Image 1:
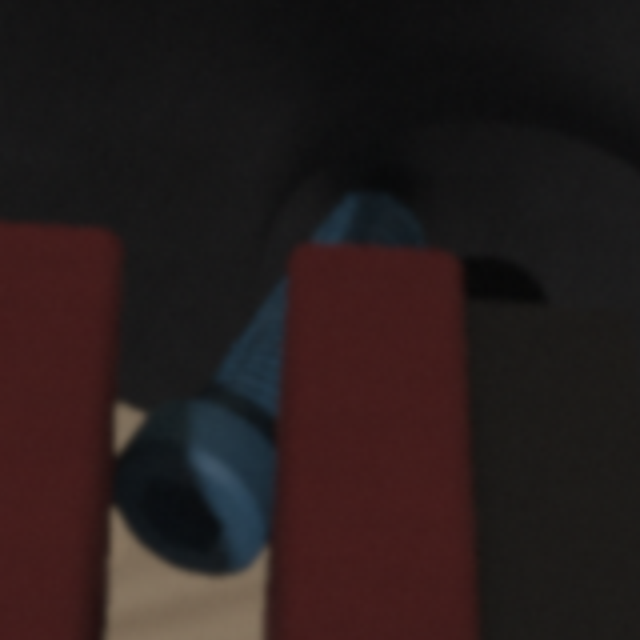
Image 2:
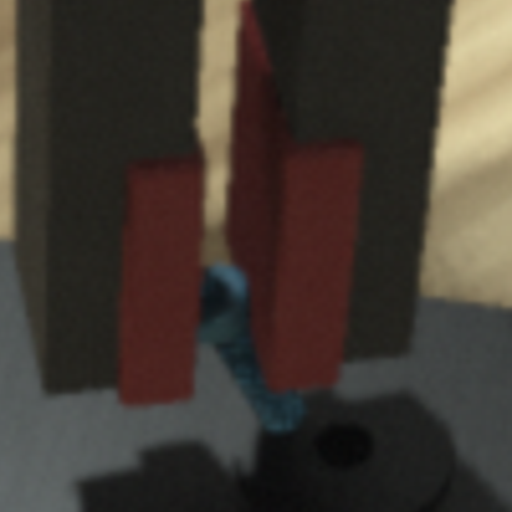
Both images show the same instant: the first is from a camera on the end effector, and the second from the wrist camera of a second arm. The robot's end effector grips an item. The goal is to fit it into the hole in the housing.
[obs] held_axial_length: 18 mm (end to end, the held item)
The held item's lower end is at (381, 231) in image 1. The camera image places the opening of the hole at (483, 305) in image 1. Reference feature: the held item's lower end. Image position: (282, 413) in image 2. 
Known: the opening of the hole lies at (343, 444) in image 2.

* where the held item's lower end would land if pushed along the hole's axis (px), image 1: (382, 219)
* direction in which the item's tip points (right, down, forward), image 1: [0.48, -0.49, 0.73]
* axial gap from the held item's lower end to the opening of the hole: 0.1 cm
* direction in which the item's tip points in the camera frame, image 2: [0.38, 0.59, 0.71]
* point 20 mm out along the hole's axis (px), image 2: (343, 279)
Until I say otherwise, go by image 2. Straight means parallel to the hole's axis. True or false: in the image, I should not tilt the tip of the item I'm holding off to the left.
False
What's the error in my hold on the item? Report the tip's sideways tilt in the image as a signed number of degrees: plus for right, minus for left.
19°
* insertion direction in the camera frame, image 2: [0.06, 0.71, 0.70]
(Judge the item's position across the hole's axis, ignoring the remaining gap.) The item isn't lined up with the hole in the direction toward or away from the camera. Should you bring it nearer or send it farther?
Nearer
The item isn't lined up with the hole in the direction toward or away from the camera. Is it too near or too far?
Too far
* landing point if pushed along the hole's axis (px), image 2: (282, 419)
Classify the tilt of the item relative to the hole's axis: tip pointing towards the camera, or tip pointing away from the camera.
away
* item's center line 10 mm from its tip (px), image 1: (272, 384)
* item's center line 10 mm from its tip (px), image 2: (241, 347)
